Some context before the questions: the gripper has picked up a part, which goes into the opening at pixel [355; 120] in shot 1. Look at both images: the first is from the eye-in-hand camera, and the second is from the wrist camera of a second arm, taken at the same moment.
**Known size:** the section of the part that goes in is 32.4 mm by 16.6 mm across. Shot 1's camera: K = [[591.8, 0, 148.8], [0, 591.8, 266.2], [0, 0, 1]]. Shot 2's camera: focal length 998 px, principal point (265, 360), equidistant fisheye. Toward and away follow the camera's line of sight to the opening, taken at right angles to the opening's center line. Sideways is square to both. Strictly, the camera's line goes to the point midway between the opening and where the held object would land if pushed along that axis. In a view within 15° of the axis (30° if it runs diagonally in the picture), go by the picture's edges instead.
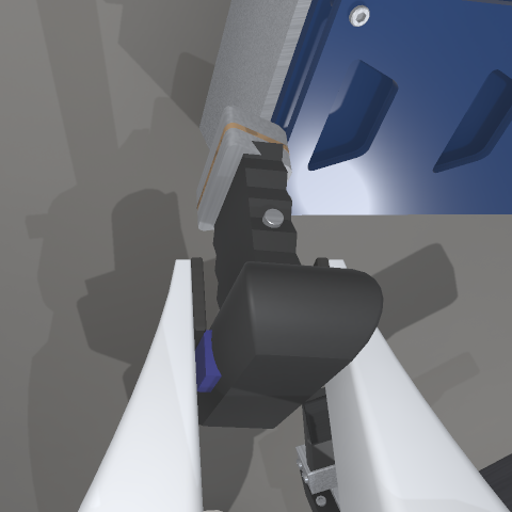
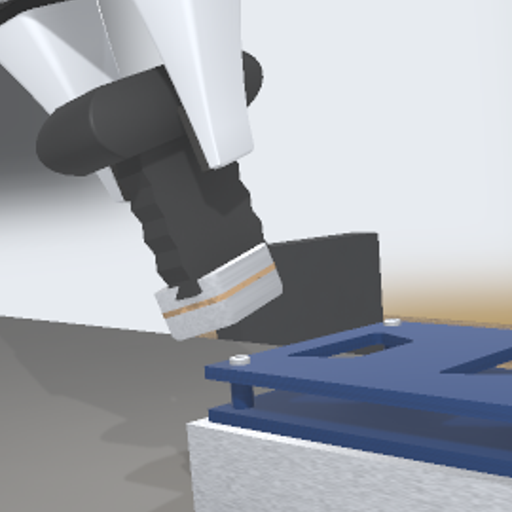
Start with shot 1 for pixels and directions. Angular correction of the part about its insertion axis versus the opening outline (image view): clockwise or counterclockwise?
clockwise

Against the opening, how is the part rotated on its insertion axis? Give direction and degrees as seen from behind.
Anticlockwise 3°

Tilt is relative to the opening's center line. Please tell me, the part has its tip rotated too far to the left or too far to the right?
Too far to the right.

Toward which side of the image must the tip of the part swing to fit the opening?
Left

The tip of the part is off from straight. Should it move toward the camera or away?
away

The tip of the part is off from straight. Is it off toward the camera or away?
toward

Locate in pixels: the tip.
(241, 153)

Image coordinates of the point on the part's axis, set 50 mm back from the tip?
(260, 340)

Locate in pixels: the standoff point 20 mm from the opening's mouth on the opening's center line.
(392, 164)

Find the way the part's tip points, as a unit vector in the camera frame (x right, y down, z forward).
[0.00, -0.86, 0.51]

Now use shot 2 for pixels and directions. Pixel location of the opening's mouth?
(359, 346)

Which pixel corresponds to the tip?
(237, 311)

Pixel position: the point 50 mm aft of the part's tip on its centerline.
(159, 121)

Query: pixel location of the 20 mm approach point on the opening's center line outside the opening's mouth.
(354, 258)

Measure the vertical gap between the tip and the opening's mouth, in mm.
7.3 mm

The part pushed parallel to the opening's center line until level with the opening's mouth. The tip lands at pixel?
(239, 340)

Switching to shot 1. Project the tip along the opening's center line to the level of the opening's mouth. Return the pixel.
(232, 137)

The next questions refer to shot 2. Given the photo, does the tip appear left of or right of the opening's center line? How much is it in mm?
left, 28.2 mm

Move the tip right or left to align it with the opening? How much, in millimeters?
right, 28.2 mm

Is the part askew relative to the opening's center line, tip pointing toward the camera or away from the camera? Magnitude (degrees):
away, 5°
